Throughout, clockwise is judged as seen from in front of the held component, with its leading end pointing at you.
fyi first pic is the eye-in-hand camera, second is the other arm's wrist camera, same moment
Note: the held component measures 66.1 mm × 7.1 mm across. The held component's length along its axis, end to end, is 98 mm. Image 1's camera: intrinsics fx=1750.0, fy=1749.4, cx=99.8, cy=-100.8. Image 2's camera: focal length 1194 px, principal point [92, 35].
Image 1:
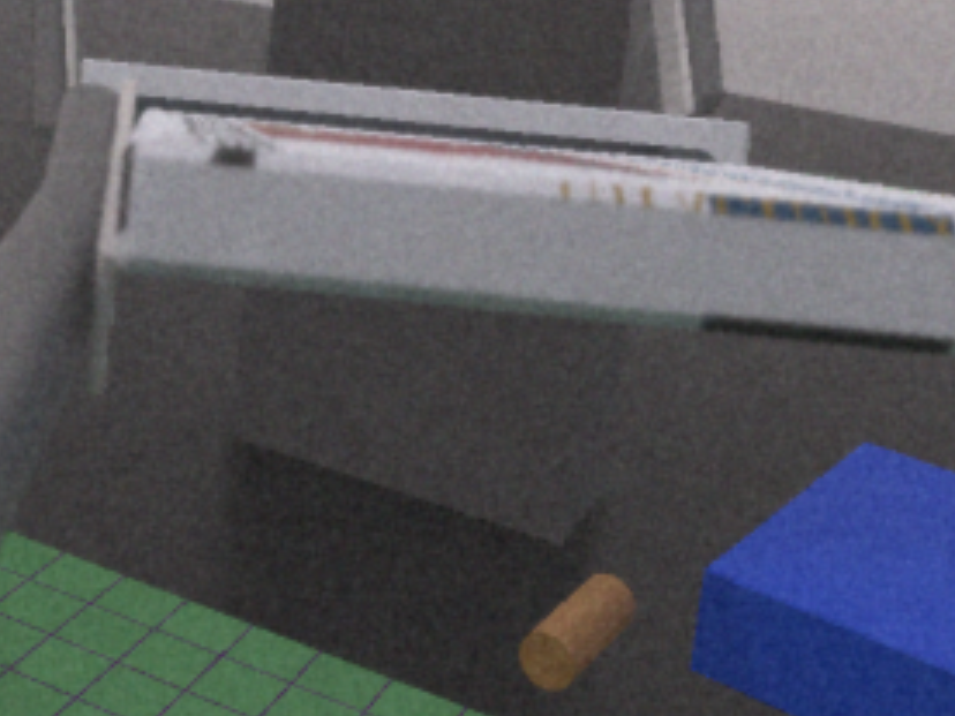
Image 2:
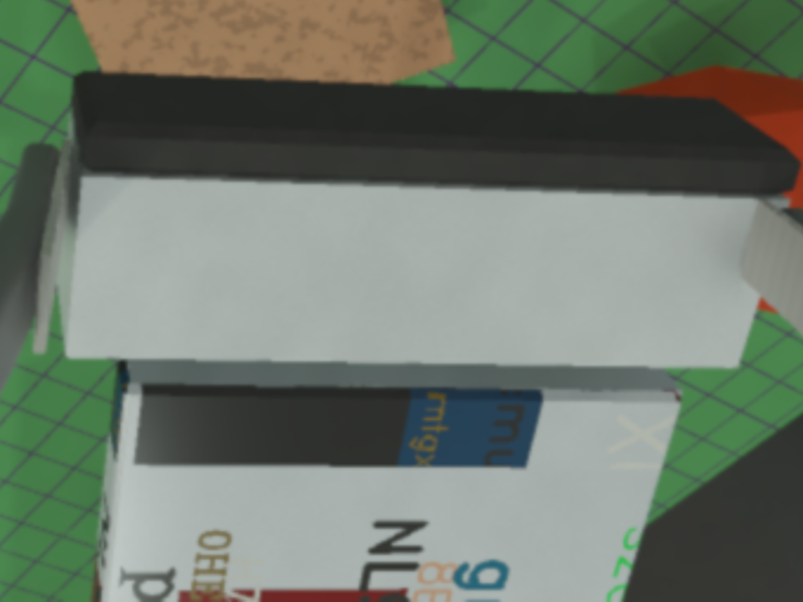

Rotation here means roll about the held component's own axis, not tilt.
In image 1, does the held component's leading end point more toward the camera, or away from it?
away
